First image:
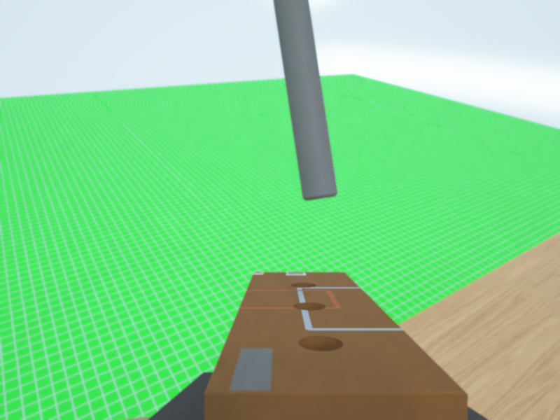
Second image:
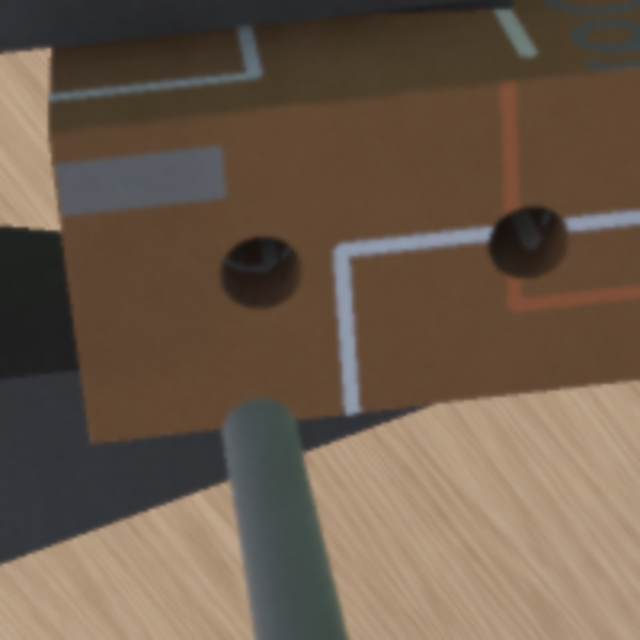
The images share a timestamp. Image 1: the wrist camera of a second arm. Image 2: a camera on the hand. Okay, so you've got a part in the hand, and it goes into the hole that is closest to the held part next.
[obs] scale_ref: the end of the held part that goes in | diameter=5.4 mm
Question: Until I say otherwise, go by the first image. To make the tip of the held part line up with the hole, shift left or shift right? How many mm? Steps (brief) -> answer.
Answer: Tip at (320, 198), hole at (320, 342)
Gap along the axis ≈ 22.9 mm
Pushed straight in, it lands at (320, 348)
Its miss has a component of 0.2 px left
Scale that way ≈ 6.43 px/mm
Offset = 0.2 / 6.43 = 0.0 mm
So: 0.0 mm
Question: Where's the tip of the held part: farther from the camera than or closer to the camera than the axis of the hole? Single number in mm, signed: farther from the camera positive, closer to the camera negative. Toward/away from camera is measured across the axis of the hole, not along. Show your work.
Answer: The first image: tip at (320, 198), hole at (320, 342)
The second image: tip at (259, 429), hole at (261, 273)
Let g be the gap along the axis, d the offset away from the first image's camera, and s the offset to the right in the first image
s ≈ 0.0 mm
In the first image it looks 20.9 mm out along the axis: 0.95 g + 0.33 d = 20.9
In the second image it looks -2.2 mm across the axis (right is positive): 0.98 d - 0.18 s = -2.2
Solving: g = 22.8 mm, d = -2.2 mm
So: -2.2
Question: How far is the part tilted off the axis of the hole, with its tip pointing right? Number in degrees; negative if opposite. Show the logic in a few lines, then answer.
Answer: Tip at (320, 198)
30 mm back along its center line: (291, 5)
If it were straight, that would be at (320, 2)
The difference has a component of 29.0 px left
At about 6.54 px/mm, that's 29.0 / 6.54 = 4.4 mm
Its tail end leans asin(4.4 / 30) = 8° that way, so its tip points right
So: 8
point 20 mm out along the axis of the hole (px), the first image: (320, 217)
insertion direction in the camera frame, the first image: [0.00, 1.00, 0.01]
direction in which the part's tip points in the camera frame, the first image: [0.15, 0.99, -0.01]
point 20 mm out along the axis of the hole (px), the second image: (285, 406)
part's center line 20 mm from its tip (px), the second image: (288, 574)
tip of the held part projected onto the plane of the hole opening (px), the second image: (234, 273)
